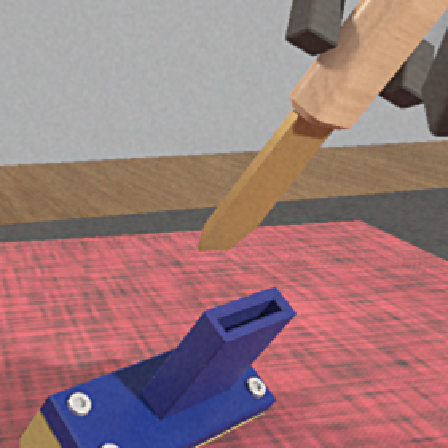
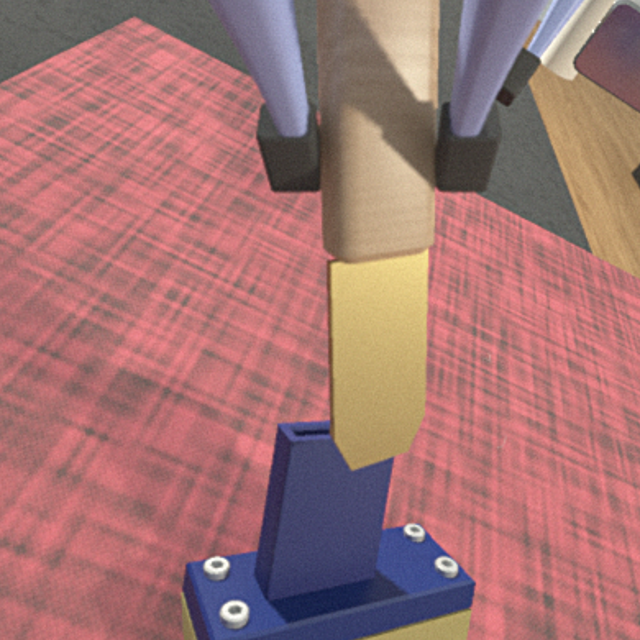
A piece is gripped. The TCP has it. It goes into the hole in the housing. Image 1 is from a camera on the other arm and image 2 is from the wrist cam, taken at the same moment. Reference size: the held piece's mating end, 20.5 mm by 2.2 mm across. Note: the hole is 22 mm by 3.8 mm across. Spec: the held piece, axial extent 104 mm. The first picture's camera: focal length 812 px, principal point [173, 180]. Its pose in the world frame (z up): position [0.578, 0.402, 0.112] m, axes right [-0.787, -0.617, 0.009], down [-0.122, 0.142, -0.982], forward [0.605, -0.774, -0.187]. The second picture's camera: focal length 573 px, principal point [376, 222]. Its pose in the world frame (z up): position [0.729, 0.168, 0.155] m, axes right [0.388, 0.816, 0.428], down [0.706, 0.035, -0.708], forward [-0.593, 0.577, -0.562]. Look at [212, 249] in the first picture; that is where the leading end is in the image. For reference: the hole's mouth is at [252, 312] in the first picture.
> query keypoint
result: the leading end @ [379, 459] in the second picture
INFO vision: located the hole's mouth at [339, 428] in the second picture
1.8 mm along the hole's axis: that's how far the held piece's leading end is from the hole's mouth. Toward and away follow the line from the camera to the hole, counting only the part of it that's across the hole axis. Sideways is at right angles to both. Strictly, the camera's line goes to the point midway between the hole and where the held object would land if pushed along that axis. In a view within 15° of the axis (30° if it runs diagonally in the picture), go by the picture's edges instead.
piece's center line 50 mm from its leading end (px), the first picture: [333, 95]
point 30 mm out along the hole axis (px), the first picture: [317, 234]
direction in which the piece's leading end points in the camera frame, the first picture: [-0.55, 0.75, 0.36]
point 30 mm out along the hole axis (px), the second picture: [360, 302]
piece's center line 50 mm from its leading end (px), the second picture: [378, 219]
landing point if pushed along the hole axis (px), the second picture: [377, 468]
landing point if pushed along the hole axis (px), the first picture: [209, 254]
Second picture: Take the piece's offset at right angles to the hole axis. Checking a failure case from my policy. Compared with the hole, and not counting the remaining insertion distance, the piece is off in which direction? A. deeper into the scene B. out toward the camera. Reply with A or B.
B
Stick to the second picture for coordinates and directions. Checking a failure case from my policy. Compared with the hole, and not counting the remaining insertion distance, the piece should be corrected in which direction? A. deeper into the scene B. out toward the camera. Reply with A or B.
A
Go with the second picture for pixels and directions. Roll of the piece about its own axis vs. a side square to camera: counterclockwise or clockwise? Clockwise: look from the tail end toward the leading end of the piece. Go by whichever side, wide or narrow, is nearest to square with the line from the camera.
counterclockwise
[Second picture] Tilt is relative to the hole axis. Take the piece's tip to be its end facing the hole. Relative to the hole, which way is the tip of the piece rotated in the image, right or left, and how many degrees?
Right, 9 degrees
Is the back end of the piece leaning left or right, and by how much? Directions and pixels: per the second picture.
Left, 9°
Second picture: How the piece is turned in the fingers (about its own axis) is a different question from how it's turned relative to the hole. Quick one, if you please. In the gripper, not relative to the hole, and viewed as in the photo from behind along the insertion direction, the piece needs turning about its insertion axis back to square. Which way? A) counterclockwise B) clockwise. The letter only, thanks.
B
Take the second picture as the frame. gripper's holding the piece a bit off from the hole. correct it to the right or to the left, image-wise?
to the left
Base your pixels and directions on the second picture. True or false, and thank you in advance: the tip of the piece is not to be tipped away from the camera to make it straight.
True
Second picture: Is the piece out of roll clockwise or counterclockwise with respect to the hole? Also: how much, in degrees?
clockwise, 1°
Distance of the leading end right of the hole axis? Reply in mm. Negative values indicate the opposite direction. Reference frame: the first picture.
-17
